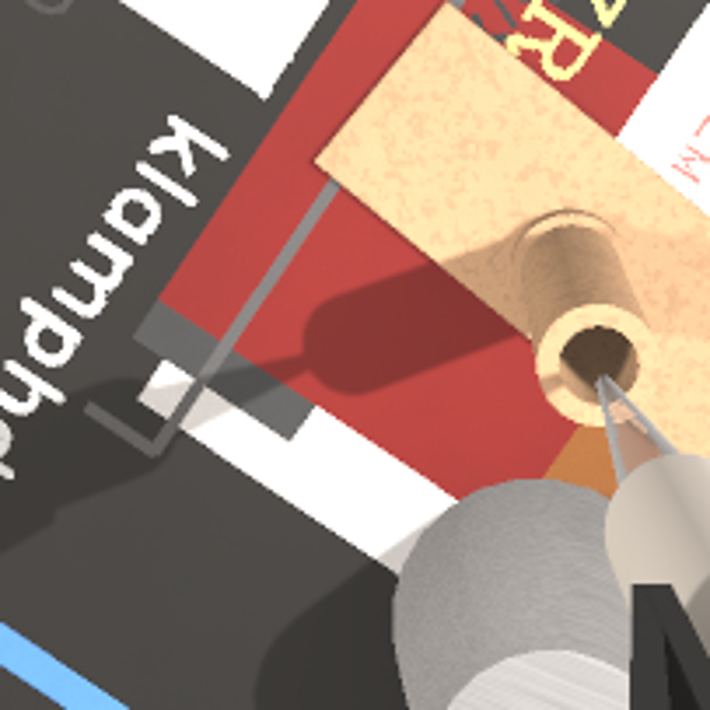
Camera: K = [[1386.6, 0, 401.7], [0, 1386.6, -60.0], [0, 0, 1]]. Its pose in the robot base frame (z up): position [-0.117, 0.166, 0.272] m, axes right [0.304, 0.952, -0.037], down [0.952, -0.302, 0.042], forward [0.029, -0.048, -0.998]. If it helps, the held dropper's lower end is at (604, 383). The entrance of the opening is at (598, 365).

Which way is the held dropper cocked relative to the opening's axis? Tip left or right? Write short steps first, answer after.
Tip at (604, 383)
50 mm back along its center line: (680, 528)
If it were straight, that would be at (651, 541)
The difference has a component of 31.5 px right
At about 8.75 px/mm, that's 31.5 / 8.75 = 3.6 mm
Its rear end leans asin(3.6 / 50) = 4° that way, so its tip points left
Answer: left
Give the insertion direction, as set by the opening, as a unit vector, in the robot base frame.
[0.00, 0.00, -1.00]
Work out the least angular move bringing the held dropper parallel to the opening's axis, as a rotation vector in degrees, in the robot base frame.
[4, 0, 0]
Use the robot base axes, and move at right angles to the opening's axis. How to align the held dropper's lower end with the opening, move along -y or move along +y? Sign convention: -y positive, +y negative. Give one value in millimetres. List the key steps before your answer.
Move right ≈ 0.0 mm, along [0.02, 1.00, 0.00]
Move to the far side ≈ -0.1 mm, along [1.00, -0.02, 0.00]
y: 0.0 × 1.0 + -0.1 × -0.02 = 0.0 mm
Answer: 0.0
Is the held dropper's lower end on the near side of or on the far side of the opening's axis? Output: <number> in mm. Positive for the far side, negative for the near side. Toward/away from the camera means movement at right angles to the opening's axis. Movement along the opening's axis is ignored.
0.1
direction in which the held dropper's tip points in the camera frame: [-0.03, -0.01, 1.00]
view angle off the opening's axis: 20 degrees
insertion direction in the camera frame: [0.04, -0.04, 1.00]
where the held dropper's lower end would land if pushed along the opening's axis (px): (598, 366)
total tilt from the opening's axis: 4 degrees
